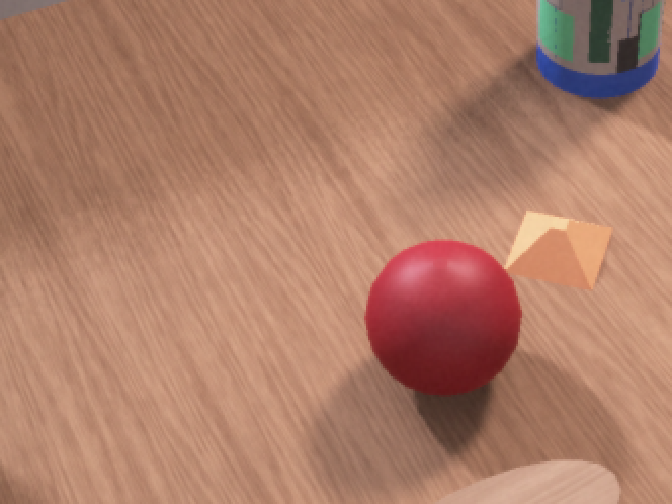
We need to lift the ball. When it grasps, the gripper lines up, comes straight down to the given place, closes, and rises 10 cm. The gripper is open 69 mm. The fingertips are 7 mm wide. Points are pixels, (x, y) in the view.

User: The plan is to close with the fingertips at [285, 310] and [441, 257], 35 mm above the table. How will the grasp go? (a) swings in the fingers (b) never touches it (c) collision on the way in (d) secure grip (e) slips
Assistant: c
